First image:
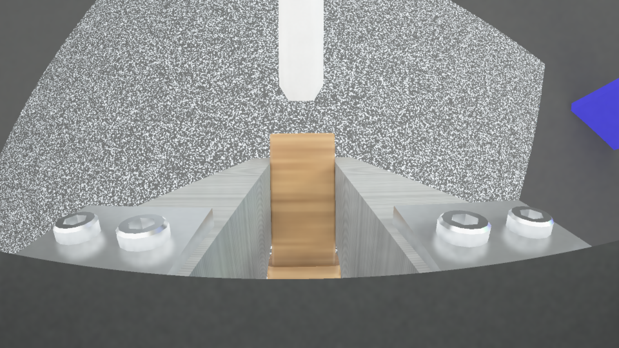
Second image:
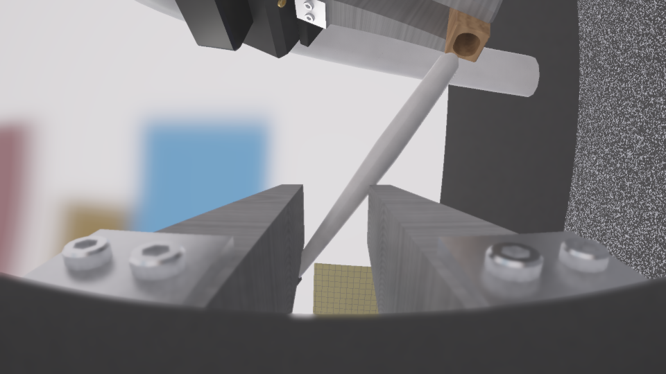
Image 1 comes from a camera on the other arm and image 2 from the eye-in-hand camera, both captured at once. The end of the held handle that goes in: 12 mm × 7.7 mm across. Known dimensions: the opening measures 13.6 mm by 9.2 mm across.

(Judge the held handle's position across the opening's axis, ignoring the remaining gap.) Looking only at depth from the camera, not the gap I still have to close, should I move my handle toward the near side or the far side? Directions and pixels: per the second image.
Toward the far side.

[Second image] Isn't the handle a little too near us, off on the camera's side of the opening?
Yes

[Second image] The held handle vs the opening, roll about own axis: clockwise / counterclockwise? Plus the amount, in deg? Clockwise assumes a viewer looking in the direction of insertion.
0°

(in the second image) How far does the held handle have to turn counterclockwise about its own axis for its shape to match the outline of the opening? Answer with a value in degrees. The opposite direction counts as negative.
0

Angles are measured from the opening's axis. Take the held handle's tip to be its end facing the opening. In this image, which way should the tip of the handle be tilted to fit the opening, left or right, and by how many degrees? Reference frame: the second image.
Left, 20 degrees

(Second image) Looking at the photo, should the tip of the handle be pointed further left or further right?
It should be pointed further left.

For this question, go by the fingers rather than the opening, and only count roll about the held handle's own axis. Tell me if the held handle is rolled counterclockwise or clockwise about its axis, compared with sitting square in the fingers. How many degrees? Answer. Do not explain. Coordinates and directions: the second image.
0°
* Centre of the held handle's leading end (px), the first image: (301, 99)
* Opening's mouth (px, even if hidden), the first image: (302, 135)
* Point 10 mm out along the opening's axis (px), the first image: (301, 101)
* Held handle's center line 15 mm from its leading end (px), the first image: (301, 45)
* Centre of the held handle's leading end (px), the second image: (451, 59)
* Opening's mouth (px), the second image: (466, 45)
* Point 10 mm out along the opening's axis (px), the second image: (464, 64)
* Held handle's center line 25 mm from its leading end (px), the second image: (418, 106)
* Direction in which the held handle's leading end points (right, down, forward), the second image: [0.59, -0.78, 0.22]
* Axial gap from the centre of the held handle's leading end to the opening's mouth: 1.0 cm
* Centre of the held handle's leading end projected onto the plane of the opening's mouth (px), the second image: (454, 40)
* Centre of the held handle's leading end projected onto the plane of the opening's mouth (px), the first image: (301, 133)
